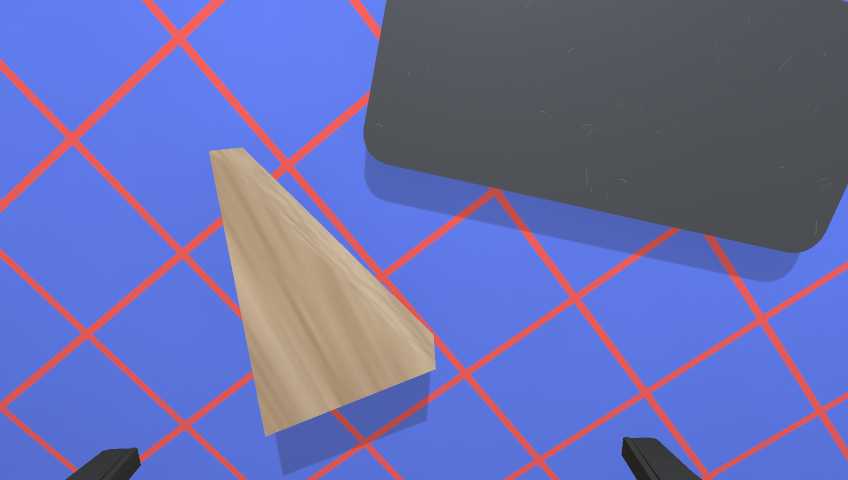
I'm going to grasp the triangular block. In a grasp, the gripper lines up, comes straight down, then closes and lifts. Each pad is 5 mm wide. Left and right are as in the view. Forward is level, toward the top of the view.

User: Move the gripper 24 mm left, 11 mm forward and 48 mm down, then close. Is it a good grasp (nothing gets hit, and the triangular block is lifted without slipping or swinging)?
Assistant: Yes

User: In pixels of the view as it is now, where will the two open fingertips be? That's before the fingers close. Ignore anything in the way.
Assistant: [151, 317] and [482, 310]

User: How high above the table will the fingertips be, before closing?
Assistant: 10 mm
